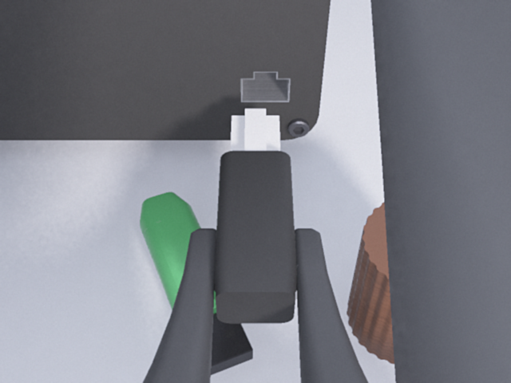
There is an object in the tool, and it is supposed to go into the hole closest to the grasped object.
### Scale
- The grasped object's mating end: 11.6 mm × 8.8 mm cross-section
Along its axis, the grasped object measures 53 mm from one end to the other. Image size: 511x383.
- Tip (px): (255, 124)
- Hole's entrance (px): (265, 90)
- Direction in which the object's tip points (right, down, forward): [0.00, -0.75, 0.67]
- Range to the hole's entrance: 16.7 cm
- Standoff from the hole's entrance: 12.8 mm
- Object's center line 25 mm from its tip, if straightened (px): (255, 200)
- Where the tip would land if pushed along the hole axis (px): (255, 92)
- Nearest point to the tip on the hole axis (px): (265, 123)
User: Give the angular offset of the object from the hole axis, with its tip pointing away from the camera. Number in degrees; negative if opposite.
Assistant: 0
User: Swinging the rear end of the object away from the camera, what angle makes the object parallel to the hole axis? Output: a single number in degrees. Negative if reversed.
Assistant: 0
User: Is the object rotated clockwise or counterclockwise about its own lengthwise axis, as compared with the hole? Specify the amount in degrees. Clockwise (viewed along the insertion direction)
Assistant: 0°
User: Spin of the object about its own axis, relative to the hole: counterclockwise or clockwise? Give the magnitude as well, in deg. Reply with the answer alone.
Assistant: 0°
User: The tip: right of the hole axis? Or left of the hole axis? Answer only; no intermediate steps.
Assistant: Left
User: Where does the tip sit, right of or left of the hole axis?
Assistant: Left
